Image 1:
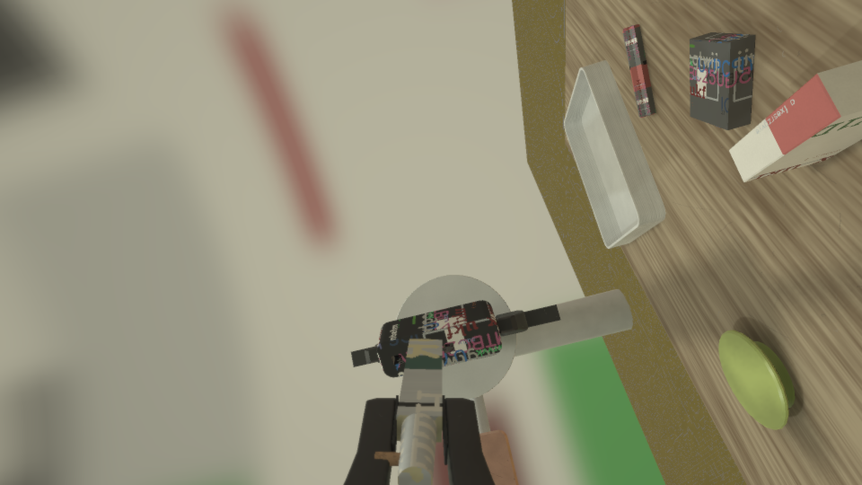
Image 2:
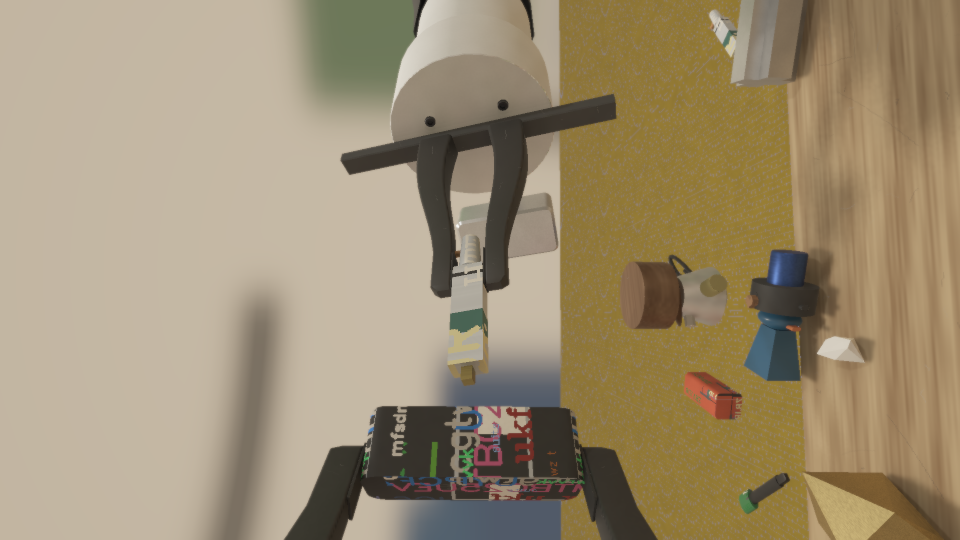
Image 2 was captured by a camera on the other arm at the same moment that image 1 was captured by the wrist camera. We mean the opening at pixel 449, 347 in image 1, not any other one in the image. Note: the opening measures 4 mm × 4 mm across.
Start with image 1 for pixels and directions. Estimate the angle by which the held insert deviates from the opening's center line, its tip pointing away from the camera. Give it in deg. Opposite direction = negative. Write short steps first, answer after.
If it were straight, the held insert would be seen about 31° from end-on
It's seen about 25° from end-on
Its back end leans 31 - 25 = 6° closer to the camera, so its tip points farther from the camera
Final answer: 6

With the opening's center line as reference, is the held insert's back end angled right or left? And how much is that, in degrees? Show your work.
Tip at [426, 343]
50 mm back along its center line: [418, 435]
If it were straight, that would be at [424, 453]
The difference has a component of 4.9 px left
At about 4.23 px/mm, that's 4.9 / 4.23 = 1.2 mm
Its back end leans asin(1.2 / 50) = 1° that way, so its tip points right
Final answer: left, 1°

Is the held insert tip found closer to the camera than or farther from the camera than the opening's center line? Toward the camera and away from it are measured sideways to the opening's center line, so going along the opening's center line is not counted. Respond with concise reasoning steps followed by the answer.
Image 1: tip at [426, 343], opening at [449, 347]
Image 2: tip at [467, 382], opening at [489, 420]
Let g be the gap along the axis, d the offset away from image 1's camera, and s the offset to the right in image 1
s ≈ -8.6 mm
In image 1 it looks -2.2 mm out along the axis: 0.52 g + 0.85 d + 0.04 s = -2.2
In image 2 it looks 10.7 mm out along the axis: 0.92 g + 0.39 d + 0.07 s = 10.7
Solving: g = 17.8 mm, d = -13.1 mm
Final answer: closer
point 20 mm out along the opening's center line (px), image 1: [451, 378]
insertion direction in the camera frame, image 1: [0.00, -0.30, 0.95]
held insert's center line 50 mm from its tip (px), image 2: [470, 266]
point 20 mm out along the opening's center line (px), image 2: [488, 349]
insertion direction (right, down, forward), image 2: [0.00, 0.76, -0.65]
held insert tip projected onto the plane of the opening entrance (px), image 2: [466, 442]
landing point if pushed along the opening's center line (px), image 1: [426, 319]

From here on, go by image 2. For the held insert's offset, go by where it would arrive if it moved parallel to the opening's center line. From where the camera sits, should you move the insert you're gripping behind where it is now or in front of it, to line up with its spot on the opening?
In front

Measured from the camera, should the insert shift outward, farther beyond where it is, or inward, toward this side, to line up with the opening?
Inward

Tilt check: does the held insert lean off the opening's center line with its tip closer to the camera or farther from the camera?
closer

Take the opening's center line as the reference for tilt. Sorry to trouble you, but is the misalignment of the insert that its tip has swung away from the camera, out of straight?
No
